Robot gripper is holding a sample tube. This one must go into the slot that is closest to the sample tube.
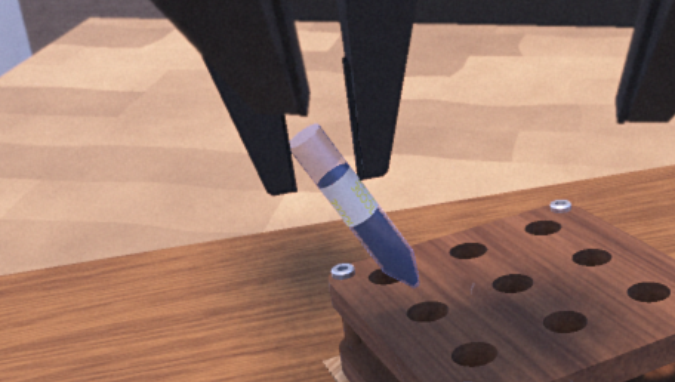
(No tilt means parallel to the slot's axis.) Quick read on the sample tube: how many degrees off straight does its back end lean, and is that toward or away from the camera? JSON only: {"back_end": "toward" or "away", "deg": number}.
{"back_end": "toward", "deg": 4}
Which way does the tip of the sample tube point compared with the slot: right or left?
Right
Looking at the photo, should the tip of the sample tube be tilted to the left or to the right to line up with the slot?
To the left.
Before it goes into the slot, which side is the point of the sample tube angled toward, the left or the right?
It's angled toward the right.
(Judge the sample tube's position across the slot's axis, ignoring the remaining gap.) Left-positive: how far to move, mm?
-2.1 mm
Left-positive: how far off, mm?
2.1 mm
